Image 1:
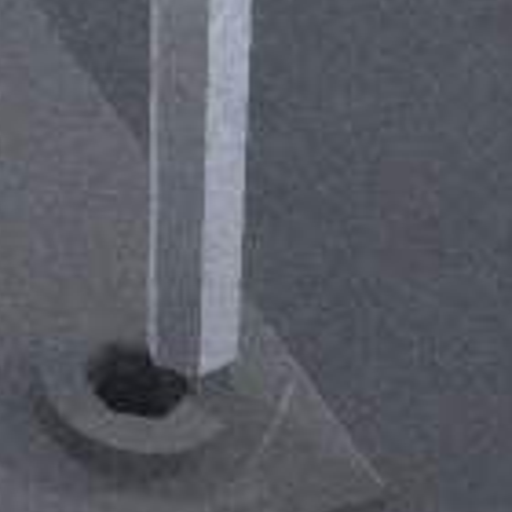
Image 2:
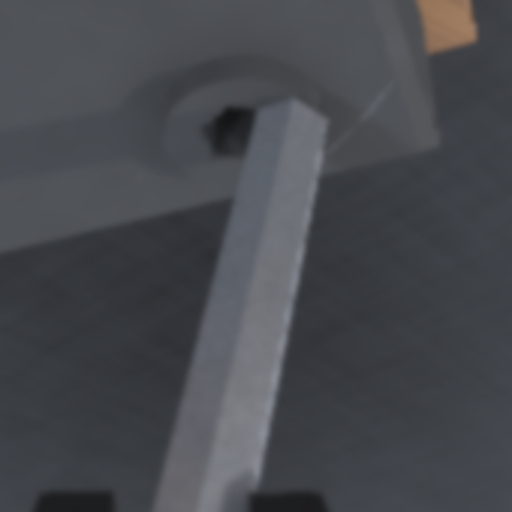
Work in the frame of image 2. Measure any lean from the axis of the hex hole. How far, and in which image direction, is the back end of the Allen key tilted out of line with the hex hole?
10° to the left
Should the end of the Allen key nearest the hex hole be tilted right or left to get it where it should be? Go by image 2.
left
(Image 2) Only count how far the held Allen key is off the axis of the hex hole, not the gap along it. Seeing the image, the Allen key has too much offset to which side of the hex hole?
The right
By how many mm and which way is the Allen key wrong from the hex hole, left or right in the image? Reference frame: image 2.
4.7 mm right
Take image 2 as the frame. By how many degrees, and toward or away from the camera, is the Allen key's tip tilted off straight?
11 degrees, away from the camera.
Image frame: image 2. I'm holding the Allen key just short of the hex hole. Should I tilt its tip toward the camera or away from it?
Toward the camera.
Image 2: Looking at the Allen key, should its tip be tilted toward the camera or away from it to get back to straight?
toward
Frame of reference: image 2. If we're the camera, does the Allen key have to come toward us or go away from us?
away from us
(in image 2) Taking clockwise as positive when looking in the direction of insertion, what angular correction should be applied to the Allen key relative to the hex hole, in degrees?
-22°
